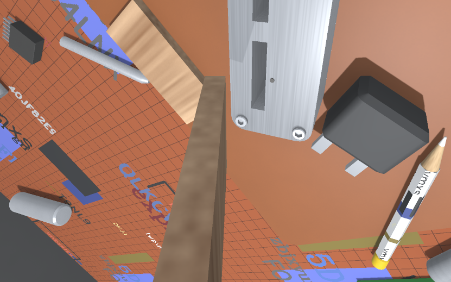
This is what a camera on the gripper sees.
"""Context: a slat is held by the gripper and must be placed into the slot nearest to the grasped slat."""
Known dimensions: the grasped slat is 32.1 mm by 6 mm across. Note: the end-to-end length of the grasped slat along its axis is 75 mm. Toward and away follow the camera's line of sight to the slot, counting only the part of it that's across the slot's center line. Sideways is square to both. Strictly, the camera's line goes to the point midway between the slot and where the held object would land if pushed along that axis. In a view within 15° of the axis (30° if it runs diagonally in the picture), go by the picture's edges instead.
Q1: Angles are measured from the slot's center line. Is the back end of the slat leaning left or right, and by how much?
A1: Right, 14°
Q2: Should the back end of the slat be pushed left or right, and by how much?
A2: Left, 14°
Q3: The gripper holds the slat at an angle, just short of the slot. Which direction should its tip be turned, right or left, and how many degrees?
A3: Right, 14 degrees
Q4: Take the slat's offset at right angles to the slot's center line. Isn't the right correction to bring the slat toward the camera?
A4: No
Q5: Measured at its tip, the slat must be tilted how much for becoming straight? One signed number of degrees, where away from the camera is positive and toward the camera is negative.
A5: -18°
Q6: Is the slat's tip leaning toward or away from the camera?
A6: It's leaning away from the camera.
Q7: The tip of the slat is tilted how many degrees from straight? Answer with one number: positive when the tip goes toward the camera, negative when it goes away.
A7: -18°
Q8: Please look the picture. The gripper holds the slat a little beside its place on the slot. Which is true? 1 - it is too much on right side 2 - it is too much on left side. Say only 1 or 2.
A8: 2
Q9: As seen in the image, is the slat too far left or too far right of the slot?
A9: Too far left
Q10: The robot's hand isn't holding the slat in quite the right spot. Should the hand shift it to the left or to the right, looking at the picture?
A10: It should shift it to the right.
